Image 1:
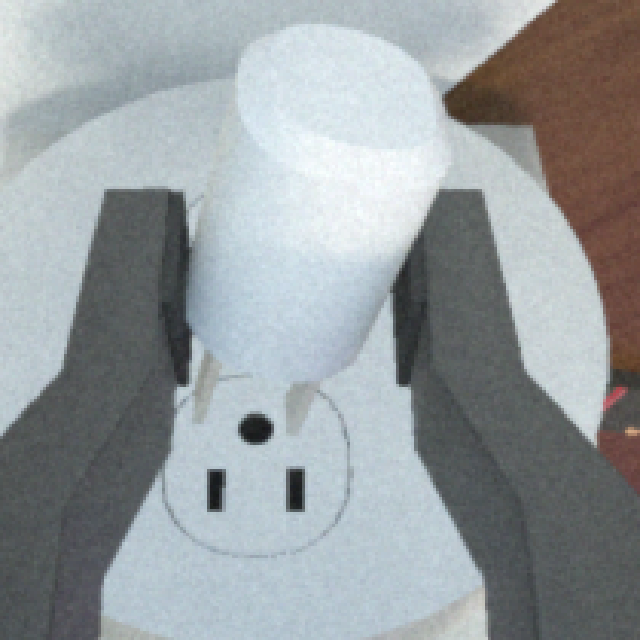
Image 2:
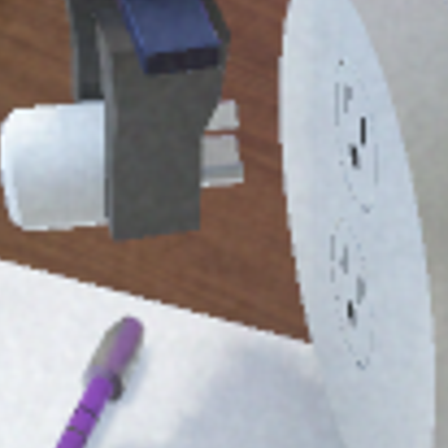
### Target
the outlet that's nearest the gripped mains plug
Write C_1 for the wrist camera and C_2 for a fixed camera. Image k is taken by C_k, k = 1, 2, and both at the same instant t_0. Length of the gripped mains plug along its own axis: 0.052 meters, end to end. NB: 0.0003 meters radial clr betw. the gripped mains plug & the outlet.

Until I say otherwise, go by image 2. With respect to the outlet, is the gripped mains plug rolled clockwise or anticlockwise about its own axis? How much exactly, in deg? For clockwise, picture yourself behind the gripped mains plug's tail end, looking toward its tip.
0.8° clockwise
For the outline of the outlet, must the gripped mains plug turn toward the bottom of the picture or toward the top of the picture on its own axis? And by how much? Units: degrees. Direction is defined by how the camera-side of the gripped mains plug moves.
0.8° up
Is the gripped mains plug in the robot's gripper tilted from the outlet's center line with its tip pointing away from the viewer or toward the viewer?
toward
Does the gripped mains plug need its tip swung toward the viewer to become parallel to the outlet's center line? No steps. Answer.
no
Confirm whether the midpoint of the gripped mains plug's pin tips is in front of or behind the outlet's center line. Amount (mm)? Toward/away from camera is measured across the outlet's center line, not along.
0.8 mm in front
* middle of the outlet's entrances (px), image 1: (255, 461)
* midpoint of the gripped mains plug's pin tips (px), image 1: (245, 381)
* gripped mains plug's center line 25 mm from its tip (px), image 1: (289, 259)
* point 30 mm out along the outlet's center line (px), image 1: (248, 365)
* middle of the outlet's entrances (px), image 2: (355, 134)
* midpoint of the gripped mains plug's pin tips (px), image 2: (240, 150)
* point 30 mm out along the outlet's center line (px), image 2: (224, 152)
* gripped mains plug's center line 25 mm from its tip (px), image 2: (128, 160)
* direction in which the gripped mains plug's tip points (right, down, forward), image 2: [0.99, -0.11, -0.08]
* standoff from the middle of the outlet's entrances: 26.6 mm
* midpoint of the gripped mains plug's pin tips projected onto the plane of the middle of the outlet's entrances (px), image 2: (355, 133)
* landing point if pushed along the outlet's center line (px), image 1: (252, 464)
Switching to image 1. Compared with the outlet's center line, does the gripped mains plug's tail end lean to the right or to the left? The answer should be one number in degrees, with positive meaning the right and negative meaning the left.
+14.8
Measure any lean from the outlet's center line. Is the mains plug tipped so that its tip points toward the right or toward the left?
Its tip points toward the left.
